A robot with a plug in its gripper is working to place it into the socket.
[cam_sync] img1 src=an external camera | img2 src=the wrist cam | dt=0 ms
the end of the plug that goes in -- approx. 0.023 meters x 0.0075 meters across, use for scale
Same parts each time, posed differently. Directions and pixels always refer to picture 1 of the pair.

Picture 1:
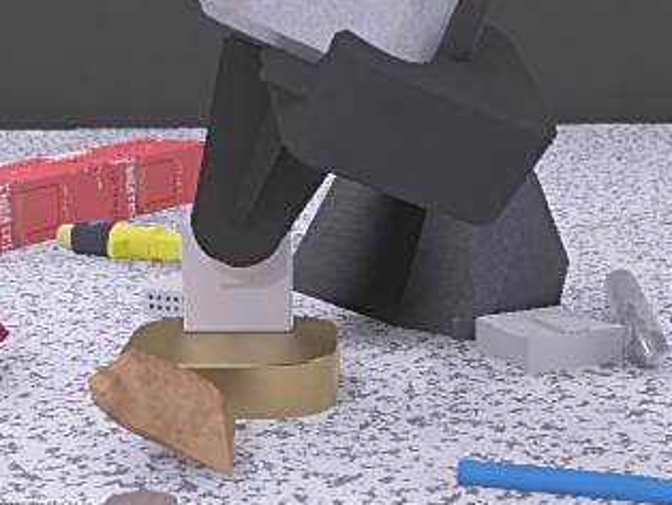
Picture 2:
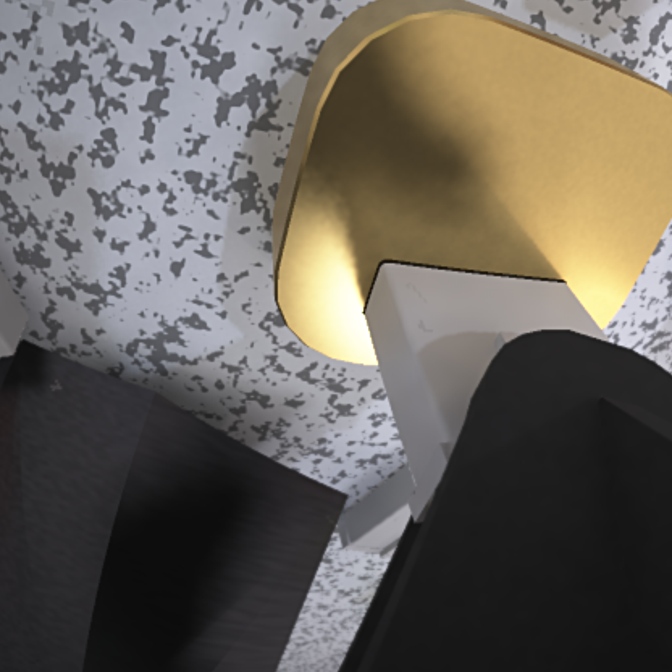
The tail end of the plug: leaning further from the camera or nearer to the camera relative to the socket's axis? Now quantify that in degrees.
0.0°
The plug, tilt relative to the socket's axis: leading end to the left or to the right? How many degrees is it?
0.0°
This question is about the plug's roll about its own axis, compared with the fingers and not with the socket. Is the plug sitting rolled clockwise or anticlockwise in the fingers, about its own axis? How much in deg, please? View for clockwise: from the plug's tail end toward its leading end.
0.0°
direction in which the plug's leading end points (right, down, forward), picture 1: [0.02, 0.97, 0.25]

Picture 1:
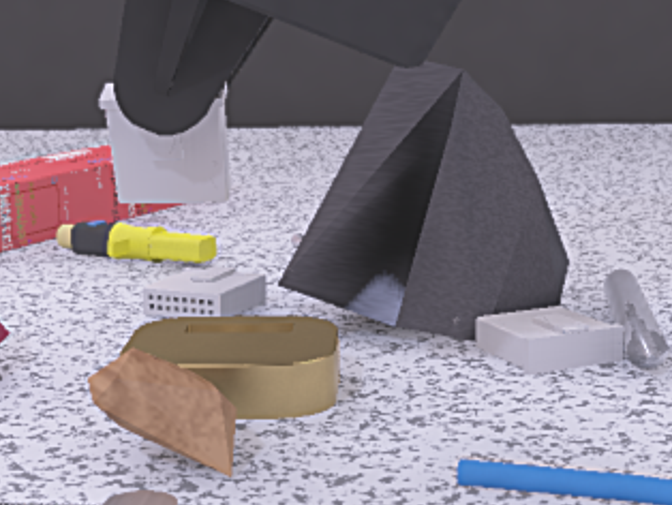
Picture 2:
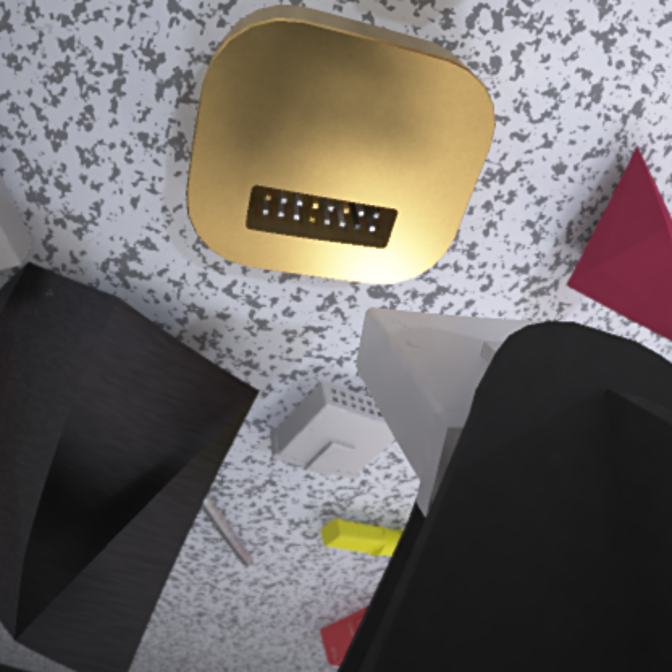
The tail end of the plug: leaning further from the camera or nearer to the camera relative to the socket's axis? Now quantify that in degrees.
nearer, 19.5°
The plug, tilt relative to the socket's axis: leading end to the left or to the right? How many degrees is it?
right, 3.2°
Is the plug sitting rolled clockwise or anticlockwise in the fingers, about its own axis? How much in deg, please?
0.0°
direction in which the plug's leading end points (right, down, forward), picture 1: [0.05, 0.83, 0.56]
